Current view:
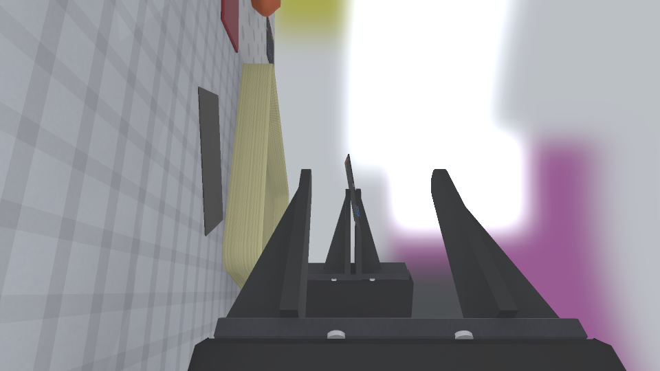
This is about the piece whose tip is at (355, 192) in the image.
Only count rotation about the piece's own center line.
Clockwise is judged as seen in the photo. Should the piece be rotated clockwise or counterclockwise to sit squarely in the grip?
clockwise

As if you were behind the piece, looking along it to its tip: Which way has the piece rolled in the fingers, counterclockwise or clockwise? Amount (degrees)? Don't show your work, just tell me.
9 degrees clockwise

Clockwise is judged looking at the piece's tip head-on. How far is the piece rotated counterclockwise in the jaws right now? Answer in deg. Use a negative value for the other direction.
9

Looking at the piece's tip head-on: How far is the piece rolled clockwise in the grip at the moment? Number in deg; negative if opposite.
-9
